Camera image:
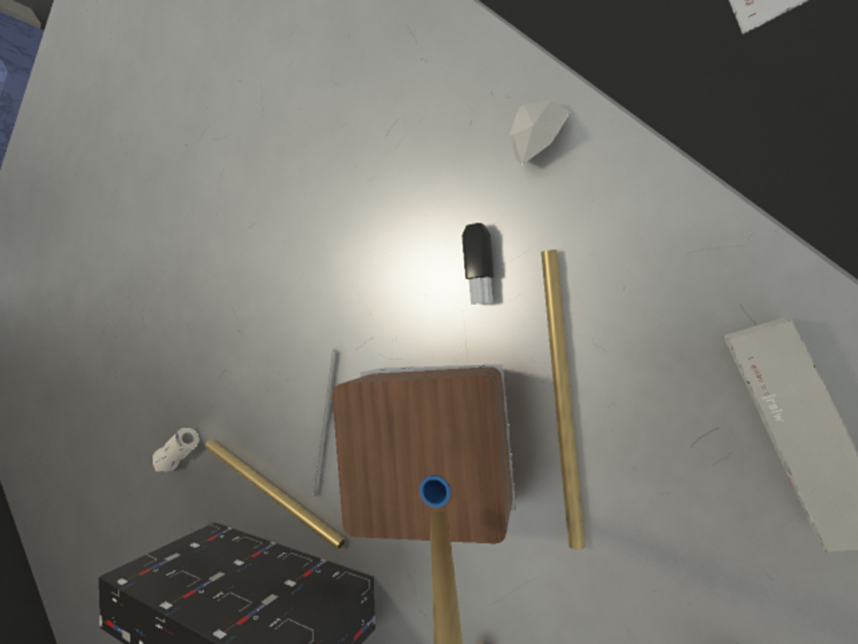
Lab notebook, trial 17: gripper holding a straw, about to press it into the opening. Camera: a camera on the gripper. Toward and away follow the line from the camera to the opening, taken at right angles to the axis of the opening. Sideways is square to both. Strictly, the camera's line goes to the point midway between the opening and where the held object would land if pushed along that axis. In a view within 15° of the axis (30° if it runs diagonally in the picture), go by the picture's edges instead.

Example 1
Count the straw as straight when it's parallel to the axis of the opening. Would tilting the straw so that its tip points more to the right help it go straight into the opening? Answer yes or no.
yes

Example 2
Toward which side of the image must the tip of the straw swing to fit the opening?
Right

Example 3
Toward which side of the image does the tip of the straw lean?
Left

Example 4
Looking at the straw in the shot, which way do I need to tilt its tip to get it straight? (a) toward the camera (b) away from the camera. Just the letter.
a

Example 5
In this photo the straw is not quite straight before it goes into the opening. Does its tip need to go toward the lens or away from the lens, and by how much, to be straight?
Toward the lens, 8°

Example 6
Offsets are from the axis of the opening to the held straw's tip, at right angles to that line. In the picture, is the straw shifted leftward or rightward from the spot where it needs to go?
It's shifted rightward.

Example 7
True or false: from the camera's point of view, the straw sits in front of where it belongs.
False
